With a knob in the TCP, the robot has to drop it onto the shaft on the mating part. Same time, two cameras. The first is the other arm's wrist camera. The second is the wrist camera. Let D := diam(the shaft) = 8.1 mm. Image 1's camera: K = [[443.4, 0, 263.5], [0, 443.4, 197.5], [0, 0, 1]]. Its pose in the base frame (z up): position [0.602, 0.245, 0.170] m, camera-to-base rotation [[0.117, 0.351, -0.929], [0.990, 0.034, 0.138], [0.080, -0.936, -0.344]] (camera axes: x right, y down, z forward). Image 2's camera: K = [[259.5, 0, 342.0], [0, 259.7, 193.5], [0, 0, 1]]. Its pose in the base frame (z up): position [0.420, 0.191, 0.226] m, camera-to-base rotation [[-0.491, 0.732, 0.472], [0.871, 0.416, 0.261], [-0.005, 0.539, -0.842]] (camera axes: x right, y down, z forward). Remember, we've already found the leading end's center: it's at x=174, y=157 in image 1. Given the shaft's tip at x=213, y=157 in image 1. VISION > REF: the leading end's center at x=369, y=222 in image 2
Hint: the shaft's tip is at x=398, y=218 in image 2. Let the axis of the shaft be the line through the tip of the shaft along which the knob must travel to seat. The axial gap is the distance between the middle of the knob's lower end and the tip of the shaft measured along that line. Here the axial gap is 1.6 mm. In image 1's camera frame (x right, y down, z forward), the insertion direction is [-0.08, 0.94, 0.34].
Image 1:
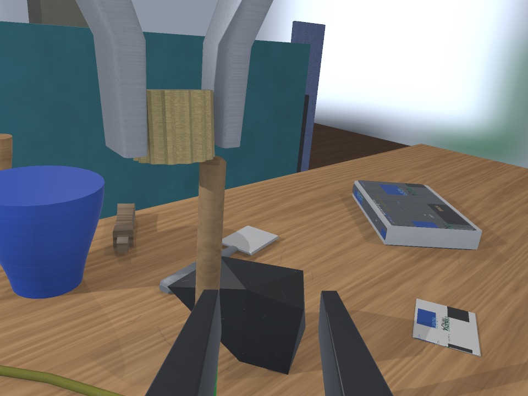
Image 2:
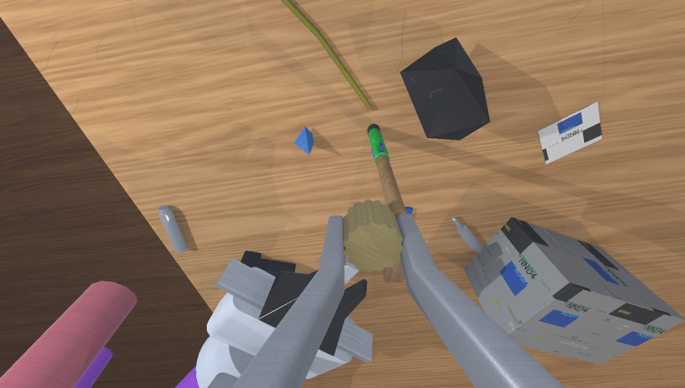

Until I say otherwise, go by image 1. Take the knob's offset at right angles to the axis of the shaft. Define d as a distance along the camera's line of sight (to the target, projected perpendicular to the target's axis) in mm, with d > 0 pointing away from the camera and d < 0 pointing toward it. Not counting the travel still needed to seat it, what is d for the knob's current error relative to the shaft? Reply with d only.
-7
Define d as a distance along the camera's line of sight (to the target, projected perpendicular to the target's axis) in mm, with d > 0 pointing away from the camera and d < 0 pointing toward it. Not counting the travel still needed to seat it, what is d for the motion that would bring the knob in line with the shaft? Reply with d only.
7
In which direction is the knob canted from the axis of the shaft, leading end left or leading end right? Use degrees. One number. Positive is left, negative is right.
-4
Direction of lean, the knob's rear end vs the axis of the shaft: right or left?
Left
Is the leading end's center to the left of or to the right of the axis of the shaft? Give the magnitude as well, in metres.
Left, 0.011 m
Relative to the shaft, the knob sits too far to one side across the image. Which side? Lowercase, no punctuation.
left
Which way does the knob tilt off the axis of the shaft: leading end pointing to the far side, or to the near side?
Near side
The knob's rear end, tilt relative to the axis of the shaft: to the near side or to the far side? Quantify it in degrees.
Far side, 6°
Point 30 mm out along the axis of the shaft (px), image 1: x=217, y=55
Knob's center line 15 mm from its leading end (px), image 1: x=172, y=103
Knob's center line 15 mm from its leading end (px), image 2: x=372, y=242
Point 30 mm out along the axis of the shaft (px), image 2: x=414, y=271
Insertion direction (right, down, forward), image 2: [0.01, -0.54, 0.84]
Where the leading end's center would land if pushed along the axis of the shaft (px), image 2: x=368, y=219
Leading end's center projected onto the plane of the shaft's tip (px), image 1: x=174, y=163
